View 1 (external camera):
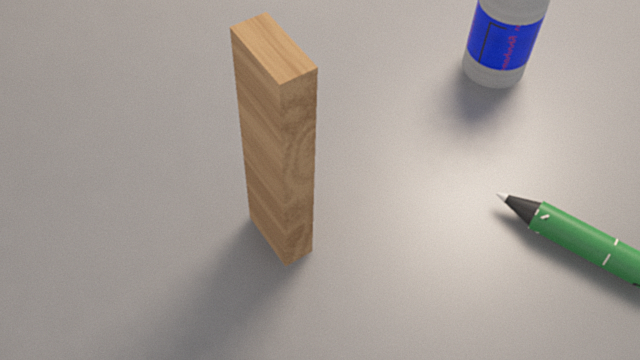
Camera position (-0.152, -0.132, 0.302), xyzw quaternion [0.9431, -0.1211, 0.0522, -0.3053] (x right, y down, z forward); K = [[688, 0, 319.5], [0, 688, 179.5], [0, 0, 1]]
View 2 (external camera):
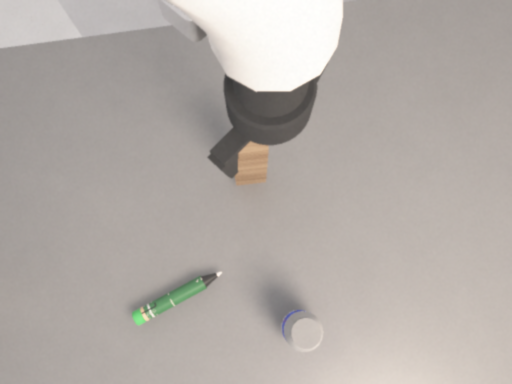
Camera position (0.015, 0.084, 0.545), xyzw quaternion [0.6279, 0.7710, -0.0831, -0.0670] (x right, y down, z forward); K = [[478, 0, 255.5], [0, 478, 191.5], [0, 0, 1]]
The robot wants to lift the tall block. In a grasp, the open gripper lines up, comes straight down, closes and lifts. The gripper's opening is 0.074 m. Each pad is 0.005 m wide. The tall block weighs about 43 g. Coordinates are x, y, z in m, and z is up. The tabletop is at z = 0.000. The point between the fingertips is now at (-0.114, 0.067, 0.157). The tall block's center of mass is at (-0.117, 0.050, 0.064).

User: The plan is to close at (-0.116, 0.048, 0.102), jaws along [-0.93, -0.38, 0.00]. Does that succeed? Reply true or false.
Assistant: true
